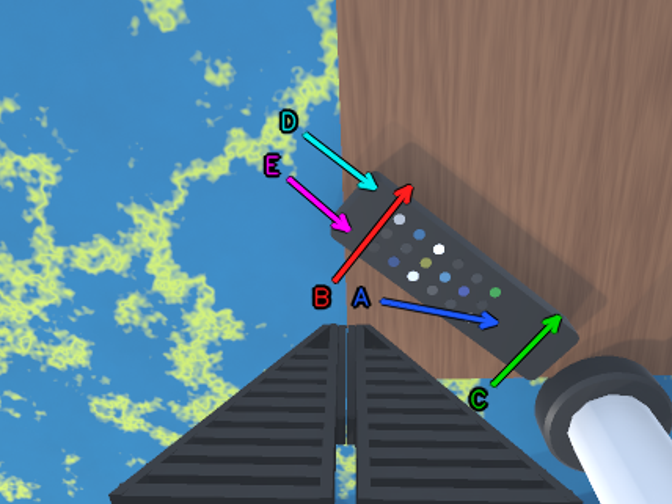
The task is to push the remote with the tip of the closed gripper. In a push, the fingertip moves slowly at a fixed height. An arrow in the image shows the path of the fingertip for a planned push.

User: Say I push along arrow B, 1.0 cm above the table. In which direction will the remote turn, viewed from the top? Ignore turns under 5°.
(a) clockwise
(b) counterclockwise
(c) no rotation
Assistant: a
